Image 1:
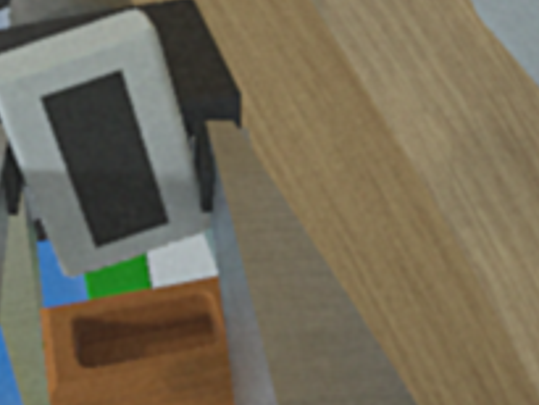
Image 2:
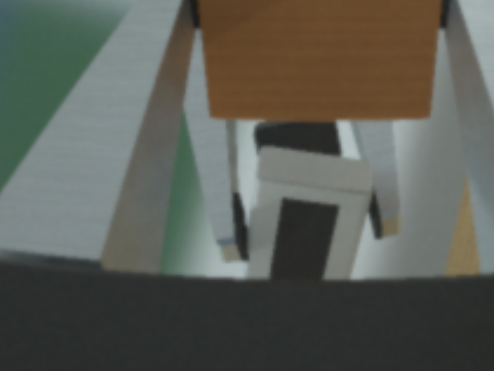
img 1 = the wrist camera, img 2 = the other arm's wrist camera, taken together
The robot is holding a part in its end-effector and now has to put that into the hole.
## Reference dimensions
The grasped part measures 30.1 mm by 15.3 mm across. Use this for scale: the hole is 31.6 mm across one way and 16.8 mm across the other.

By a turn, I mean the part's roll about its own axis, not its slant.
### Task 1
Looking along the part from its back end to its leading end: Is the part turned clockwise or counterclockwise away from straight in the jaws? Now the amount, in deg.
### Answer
Counterclockwise, 9°
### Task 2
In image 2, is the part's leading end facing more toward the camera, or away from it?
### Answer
Toward
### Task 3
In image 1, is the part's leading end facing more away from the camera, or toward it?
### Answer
Away
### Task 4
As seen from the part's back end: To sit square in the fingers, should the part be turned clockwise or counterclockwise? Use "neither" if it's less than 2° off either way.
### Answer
Clockwise
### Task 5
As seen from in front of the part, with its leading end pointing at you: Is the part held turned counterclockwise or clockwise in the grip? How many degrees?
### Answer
Clockwise, 9°
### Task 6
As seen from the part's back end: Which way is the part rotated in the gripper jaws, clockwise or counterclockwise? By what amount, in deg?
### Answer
Counterclockwise, 9°
